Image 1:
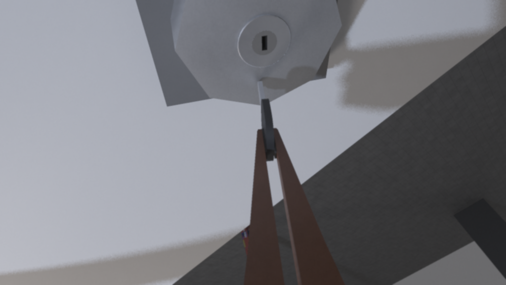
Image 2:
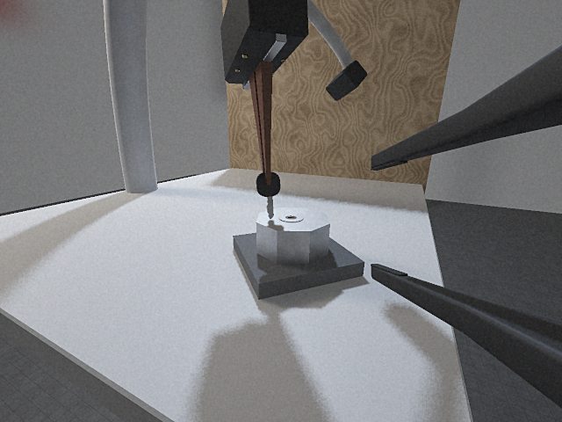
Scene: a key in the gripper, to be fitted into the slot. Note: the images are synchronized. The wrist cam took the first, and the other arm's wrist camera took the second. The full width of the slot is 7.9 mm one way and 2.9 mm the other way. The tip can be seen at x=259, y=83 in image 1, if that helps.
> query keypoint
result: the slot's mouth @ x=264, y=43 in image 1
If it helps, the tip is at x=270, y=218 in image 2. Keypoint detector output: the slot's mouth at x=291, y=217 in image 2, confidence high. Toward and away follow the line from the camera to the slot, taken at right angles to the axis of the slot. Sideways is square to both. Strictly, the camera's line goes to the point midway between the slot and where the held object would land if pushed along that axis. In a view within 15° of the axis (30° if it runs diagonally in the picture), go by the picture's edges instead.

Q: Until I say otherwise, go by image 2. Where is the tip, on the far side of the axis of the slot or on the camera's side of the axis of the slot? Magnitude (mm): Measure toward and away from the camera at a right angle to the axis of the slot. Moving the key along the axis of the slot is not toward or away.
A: 5.7 mm to the camera's side

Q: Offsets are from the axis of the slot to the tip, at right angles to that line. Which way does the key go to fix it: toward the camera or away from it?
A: Away from the camera, 5.7 mm.

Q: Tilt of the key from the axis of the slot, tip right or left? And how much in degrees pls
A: 4 deg right

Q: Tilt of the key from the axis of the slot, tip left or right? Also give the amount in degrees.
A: 4 deg right

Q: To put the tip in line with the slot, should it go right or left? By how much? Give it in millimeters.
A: 22.9 mm right

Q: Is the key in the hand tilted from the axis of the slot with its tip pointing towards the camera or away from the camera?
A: Towards

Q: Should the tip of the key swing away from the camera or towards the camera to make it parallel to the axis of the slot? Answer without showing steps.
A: Away

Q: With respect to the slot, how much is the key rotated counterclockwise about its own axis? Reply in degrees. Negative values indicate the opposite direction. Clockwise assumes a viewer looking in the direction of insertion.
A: 0

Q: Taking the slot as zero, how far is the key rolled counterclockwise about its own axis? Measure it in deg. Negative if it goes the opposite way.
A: 0
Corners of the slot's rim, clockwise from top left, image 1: x=261, y=36, x=267, y=35, x=267, y=49, x=261, y=50
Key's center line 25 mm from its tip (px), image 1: x=264, y=112
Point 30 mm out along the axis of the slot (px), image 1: x=283, y=74
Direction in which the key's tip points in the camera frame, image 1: [-0.08, -0.71, 0.70]
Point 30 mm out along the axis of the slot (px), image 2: x=291, y=191
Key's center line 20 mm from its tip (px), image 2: x=269, y=200
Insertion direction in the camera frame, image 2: [-0.01, 0.95, 0.30]
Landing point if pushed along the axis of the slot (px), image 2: x=270, y=218
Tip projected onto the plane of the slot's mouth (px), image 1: x=259, y=83

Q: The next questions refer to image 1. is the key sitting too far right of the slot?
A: no
